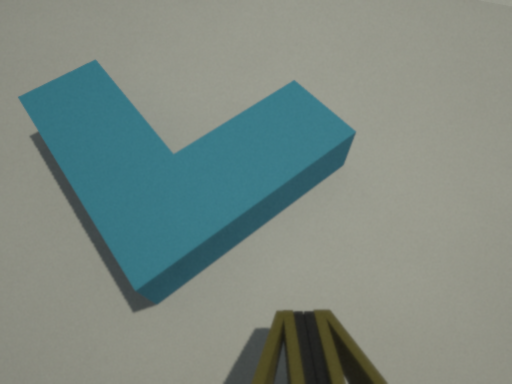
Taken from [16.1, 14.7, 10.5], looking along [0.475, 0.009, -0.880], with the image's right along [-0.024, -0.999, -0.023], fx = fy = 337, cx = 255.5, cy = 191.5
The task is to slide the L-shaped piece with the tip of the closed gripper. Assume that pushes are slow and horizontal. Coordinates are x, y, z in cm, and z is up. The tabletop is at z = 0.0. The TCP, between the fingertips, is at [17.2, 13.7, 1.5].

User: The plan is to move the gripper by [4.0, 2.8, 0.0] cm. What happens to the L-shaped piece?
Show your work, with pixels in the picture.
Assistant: The push goes from [302, 320] to [199, 185].
In the picture, it goes mostly up.
The center of mass is at [176, 165]. Projected to the push's height, it's at [172, 157].
The push's line passes through the center of mass.
Pushing up, through the center of mass, slides it with almost no turn.
Answer: It slides along with almost no turn.

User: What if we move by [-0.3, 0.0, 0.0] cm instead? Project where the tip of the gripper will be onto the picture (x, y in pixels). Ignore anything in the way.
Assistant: [304, 335]

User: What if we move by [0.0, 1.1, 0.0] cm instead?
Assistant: [259, 321]
